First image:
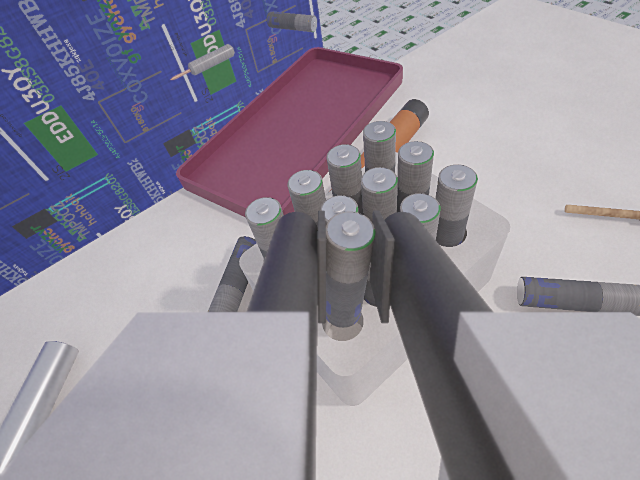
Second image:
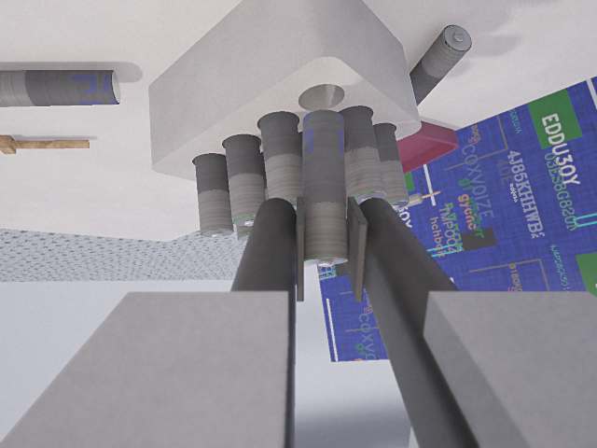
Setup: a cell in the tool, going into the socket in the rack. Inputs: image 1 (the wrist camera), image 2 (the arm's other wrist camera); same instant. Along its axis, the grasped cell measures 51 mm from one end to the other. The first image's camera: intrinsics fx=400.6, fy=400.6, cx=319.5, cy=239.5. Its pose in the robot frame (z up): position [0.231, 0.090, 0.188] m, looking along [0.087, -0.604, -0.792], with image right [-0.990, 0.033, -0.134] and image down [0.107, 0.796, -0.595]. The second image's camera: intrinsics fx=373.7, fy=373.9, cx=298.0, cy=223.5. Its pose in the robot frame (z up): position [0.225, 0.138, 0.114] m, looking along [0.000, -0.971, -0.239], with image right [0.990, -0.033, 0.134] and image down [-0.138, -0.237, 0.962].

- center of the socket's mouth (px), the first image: (342, 321)
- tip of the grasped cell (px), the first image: (342, 310)
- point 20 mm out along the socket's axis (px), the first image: (337, 297)
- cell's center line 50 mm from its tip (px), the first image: (350, 229)
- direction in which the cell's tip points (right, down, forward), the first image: [0.00, 0.60, 0.80]
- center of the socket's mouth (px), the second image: (321, 98)
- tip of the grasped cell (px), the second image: (323, 119)
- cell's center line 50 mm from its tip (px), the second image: (325, 261)
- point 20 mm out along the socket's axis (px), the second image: (330, 150)
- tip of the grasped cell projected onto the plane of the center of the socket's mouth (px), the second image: (319, 99)
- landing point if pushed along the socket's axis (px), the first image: (344, 319)

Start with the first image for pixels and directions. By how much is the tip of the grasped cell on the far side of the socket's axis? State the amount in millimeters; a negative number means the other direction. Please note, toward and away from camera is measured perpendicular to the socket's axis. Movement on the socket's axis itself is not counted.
0.4

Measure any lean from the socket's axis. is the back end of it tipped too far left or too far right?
right
